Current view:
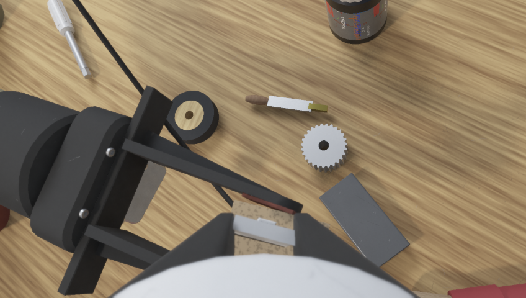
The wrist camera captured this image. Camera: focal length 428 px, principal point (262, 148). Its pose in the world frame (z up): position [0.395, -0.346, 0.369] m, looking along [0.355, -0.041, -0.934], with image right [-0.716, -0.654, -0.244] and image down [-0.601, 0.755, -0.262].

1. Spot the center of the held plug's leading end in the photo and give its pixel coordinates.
(260, 234)
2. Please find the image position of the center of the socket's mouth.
(260, 234)
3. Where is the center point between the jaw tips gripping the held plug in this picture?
(263, 232)
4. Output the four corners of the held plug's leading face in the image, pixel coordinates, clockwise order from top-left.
(236, 221), (288, 235), (285, 246), (233, 232)
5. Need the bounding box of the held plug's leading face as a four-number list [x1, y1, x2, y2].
[233, 221, 288, 246]
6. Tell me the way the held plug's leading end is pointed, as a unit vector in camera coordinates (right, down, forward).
[-0.08, 0.26, 0.96]
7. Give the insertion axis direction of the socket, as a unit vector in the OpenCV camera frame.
[-0.02, 0.20, 0.98]
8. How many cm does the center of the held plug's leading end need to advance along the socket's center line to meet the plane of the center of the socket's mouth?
Unclear from nearly end-on: probably 0 to 1.9 cm. A side view would help.
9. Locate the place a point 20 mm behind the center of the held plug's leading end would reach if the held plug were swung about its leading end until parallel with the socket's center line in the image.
(261, 234)
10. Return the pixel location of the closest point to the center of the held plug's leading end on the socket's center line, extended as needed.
(261, 234)
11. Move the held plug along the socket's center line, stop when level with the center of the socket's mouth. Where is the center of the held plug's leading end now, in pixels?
(260, 234)
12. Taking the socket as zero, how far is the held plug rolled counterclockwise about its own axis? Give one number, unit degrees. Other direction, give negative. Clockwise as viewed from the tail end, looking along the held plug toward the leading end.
-1
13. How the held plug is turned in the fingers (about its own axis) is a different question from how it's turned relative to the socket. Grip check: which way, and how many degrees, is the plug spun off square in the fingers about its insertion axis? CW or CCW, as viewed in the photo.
CW 14°
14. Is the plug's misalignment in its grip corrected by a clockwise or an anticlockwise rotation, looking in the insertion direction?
Anticlockwise
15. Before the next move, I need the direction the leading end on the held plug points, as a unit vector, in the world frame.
[0.24, 0.21, -0.95]
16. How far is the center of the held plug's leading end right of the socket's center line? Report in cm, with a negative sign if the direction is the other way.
0.0
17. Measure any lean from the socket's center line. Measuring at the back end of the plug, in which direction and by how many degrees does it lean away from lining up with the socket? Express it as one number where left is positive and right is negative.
-3°
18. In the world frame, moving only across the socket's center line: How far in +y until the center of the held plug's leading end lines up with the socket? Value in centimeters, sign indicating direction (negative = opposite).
0.0
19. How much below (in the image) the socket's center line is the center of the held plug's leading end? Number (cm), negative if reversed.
0.0
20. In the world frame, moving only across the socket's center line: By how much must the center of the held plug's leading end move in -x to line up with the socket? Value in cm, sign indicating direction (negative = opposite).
0.0
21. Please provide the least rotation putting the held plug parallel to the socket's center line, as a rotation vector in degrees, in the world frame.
[-5, 0, -1]
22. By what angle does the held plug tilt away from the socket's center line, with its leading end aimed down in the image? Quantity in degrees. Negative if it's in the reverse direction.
4
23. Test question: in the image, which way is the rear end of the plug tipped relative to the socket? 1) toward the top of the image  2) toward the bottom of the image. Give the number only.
1
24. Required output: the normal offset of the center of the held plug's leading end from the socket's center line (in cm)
0.0 cm
